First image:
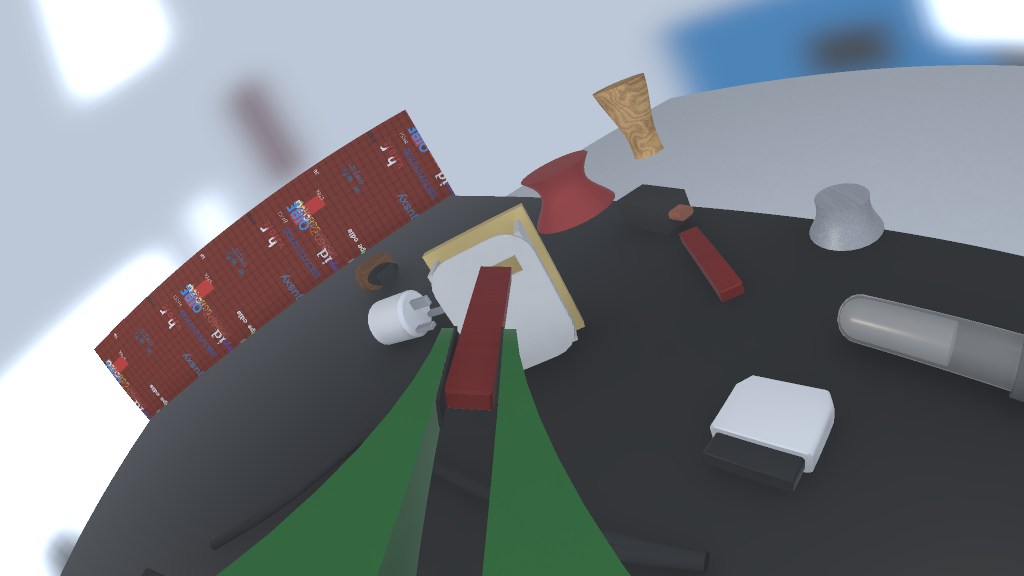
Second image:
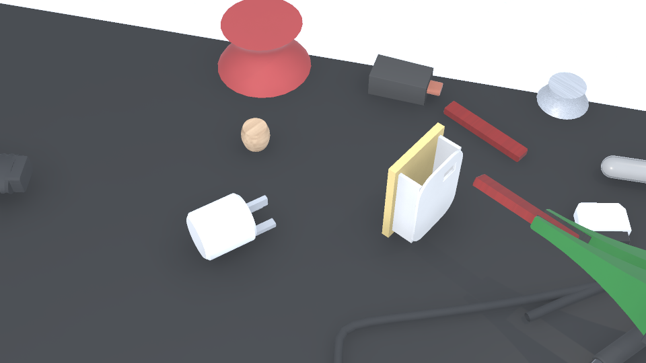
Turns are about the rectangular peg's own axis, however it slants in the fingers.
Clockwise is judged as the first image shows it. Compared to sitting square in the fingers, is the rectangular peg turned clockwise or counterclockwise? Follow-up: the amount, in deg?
0°
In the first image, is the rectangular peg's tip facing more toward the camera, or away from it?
Away
